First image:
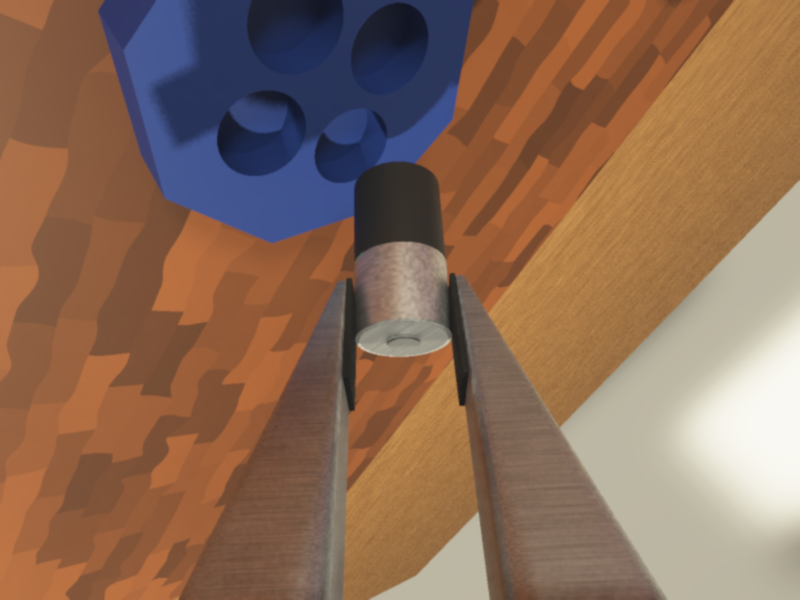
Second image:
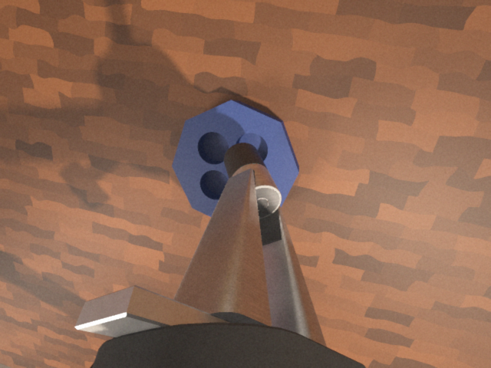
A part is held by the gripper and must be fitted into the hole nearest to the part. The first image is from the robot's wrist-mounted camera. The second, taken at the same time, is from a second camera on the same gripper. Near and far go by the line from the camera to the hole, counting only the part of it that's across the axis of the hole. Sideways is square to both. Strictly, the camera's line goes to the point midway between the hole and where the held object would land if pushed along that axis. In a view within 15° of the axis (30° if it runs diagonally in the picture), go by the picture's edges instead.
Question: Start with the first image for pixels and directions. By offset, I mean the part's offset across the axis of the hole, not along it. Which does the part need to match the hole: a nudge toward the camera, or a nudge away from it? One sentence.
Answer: It needs a nudge away from the camera.
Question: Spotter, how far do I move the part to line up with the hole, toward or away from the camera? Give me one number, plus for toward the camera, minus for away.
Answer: -1.9 mm
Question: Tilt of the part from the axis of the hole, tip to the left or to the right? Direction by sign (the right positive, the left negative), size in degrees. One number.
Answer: 32
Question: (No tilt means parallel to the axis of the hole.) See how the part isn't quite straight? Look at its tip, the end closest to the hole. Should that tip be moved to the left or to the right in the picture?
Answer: Left
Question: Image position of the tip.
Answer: x=396, y=188
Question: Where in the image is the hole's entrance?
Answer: x=351, y=147
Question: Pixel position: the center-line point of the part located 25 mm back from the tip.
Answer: x=399, y=258
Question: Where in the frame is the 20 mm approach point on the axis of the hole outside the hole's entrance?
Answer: x=383, y=179
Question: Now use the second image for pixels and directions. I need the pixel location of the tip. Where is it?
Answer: x=241, y=158
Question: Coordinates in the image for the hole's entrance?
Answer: x=251, y=150
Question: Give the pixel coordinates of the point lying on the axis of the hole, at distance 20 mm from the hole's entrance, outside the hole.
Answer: x=246, y=154
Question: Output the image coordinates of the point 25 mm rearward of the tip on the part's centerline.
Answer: x=249, y=178
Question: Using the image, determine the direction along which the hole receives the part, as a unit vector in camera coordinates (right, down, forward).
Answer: [0.18, -0.31, 0.93]
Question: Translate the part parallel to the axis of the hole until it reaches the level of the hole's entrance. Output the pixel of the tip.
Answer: x=248, y=151
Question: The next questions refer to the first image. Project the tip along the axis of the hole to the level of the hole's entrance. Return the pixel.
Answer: x=351, y=142
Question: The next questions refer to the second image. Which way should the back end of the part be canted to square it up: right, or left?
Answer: It should be canted left.
